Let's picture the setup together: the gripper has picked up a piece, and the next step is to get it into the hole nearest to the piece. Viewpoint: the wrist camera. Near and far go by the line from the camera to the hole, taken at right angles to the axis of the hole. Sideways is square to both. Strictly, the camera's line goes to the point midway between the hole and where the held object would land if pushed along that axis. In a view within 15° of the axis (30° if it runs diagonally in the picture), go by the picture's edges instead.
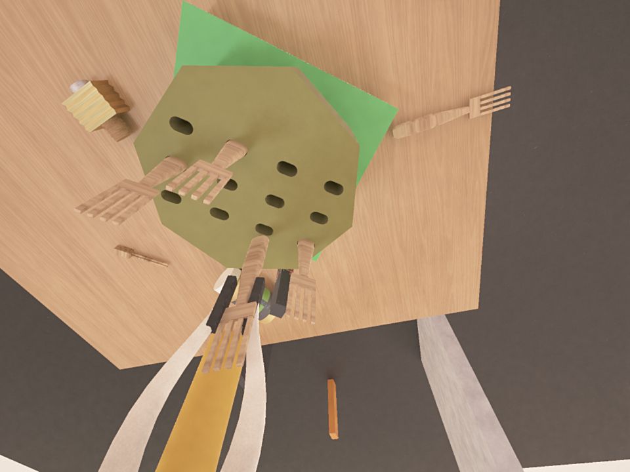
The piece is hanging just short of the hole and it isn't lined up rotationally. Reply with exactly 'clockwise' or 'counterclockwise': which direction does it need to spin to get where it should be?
clockwise

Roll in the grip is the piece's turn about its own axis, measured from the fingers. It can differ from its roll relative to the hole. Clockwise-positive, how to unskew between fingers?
+17.8°

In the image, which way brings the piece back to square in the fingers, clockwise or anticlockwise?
clockwise

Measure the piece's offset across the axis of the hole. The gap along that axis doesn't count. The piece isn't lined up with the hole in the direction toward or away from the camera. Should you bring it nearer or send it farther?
Nearer

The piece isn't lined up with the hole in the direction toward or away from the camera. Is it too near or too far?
Too far

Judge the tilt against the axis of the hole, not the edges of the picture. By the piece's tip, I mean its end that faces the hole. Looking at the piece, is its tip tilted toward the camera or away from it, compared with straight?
away

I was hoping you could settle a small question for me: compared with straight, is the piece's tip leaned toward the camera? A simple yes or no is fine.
No

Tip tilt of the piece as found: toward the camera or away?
As found, the tip is tilted 4.1° away from the camera.
